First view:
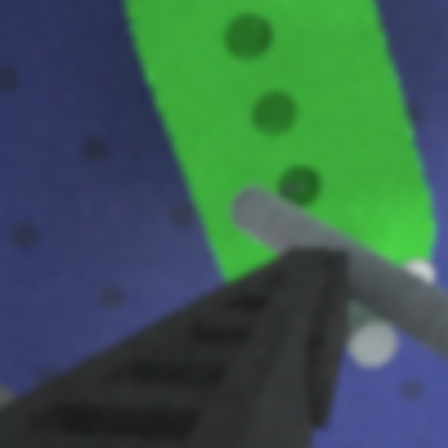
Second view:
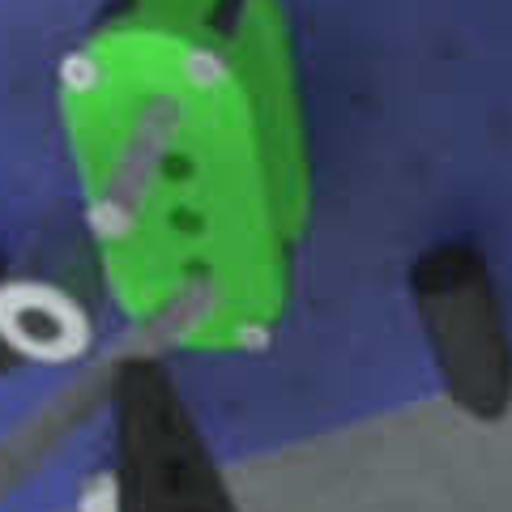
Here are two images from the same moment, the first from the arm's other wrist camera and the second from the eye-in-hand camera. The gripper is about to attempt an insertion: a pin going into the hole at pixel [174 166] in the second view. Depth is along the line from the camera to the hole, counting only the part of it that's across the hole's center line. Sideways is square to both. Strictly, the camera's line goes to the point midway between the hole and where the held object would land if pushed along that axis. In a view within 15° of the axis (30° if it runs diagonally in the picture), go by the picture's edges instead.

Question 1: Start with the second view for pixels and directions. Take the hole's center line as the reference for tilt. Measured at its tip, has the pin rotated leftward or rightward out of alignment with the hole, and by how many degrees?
Rightward, 21°
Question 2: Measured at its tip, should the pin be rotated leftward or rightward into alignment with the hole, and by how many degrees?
Leftward, 21°
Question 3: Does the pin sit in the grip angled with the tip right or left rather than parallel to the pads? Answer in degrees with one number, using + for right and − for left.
41
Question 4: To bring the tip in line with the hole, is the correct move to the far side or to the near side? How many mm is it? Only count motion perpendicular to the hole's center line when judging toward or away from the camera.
3.5 mm to the near side
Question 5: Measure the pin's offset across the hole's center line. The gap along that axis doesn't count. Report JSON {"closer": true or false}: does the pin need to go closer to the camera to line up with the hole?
{"closer": true}
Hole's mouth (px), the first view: [299, 186]
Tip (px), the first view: [250, 207]
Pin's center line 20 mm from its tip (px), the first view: [352, 268]
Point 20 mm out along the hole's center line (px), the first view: [333, 242]
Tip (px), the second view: [199, 291]
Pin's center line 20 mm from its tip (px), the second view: [112, 368]
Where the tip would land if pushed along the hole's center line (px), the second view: [229, 206]
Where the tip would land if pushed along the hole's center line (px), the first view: [226, 155]
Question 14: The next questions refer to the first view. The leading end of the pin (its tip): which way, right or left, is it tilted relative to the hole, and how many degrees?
Left, 19°
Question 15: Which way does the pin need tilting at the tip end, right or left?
Right
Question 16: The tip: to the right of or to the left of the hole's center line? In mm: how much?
6.5 mm left
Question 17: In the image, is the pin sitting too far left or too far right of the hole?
Left
